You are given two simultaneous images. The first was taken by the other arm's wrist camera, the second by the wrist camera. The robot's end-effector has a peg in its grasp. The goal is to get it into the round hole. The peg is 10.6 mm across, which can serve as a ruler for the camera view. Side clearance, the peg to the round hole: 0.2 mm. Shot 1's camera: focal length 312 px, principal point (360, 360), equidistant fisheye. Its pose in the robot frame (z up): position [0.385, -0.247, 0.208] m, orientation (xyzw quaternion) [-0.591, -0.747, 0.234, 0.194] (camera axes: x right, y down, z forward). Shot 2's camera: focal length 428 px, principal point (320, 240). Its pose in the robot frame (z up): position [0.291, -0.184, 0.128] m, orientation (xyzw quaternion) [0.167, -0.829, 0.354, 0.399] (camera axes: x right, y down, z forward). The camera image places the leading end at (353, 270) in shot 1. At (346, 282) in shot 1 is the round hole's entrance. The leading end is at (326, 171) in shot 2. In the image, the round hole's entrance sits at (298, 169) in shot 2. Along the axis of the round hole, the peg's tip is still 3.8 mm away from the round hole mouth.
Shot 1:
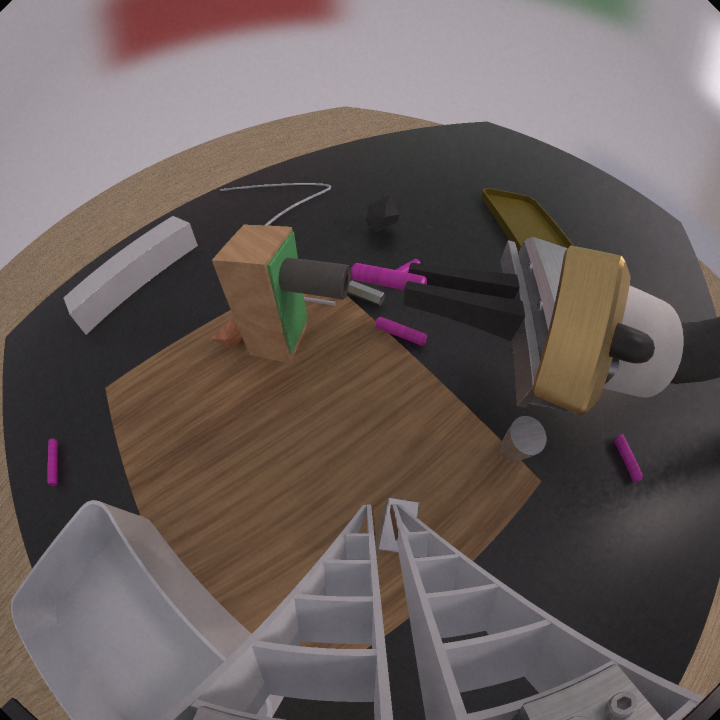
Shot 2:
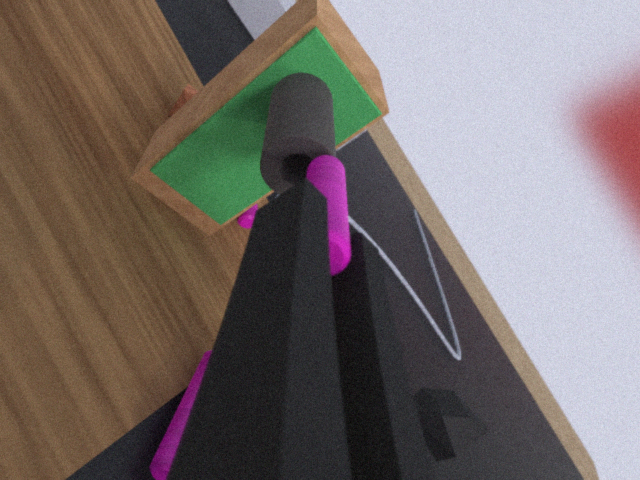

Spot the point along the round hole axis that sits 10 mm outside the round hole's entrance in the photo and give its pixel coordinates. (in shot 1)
(361, 284)
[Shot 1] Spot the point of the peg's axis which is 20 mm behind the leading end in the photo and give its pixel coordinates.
(383, 276)
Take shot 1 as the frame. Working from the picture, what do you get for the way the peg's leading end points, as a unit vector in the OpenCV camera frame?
[-0.89, -0.28, 0.35]
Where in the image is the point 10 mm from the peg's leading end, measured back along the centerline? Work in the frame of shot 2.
(325, 184)
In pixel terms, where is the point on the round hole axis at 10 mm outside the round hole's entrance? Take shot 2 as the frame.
(297, 190)
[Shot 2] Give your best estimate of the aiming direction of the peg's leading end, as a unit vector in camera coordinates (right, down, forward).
[0.03, -0.49, 0.87]
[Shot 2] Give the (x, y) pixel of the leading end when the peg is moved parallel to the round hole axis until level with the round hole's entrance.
(325, 163)
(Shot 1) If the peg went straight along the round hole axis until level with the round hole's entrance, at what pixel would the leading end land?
(347, 270)
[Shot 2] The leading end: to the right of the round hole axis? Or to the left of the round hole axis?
Right
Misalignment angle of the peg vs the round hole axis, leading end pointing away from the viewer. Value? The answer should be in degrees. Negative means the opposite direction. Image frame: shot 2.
15
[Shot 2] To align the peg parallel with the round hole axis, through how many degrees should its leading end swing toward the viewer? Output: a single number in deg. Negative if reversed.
15
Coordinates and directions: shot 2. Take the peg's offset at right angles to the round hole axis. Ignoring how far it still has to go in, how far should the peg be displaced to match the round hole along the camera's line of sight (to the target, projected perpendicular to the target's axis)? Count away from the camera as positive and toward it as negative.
+2.1 mm
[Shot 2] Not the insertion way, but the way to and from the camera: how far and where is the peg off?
2.1 mm too close to the camera
